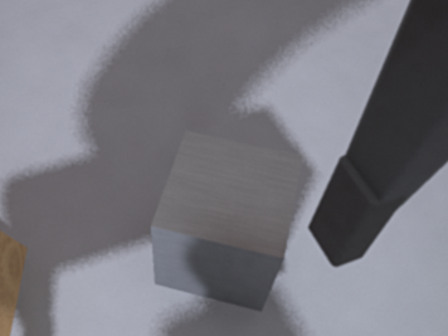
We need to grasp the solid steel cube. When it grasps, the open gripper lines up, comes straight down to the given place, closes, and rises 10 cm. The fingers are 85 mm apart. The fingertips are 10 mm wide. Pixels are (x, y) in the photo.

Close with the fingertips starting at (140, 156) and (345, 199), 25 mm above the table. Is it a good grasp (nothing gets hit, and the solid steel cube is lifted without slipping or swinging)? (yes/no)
yes
